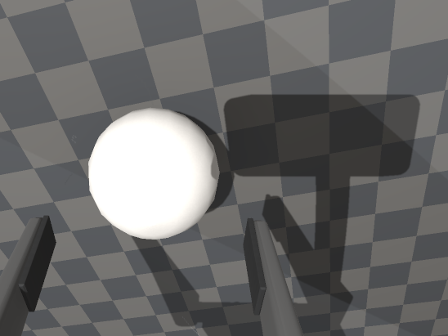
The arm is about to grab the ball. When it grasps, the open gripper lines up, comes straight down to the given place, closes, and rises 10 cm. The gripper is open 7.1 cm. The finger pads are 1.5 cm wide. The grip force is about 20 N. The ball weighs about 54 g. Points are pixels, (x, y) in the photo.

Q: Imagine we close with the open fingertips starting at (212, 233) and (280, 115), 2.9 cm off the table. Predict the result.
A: The fingers miss it, and close on air.
